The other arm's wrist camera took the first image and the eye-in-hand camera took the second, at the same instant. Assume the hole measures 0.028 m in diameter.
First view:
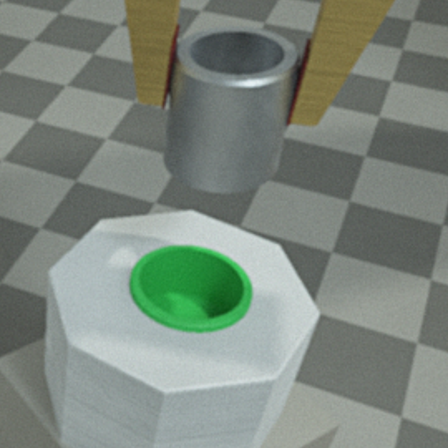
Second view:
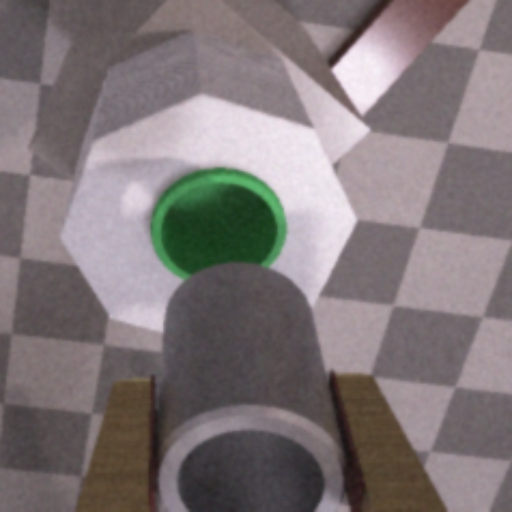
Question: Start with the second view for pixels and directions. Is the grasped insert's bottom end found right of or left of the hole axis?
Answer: right
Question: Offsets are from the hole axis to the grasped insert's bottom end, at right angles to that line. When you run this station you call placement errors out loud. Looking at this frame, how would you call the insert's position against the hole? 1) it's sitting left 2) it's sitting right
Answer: 2
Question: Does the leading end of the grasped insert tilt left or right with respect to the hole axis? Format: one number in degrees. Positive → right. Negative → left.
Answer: 3
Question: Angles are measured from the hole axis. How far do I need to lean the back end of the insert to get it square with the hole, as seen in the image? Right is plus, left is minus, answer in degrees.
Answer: 3°
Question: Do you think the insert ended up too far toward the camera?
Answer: Yes
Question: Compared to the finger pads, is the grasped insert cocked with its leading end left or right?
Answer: right
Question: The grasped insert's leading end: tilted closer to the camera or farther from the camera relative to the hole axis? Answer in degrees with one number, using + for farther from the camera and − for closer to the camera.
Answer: 0
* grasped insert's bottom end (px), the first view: (219, 160)
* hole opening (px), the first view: (191, 282)
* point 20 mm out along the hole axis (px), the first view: (203, 224)
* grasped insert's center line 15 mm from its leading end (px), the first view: (228, 105)
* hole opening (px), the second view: (219, 232)
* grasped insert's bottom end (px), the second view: (238, 324)
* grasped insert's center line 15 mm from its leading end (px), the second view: (244, 399)
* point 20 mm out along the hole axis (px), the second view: (227, 296)
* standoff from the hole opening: 35 mm
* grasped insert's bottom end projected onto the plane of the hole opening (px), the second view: (221, 207)
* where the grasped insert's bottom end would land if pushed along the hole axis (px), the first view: (196, 265)
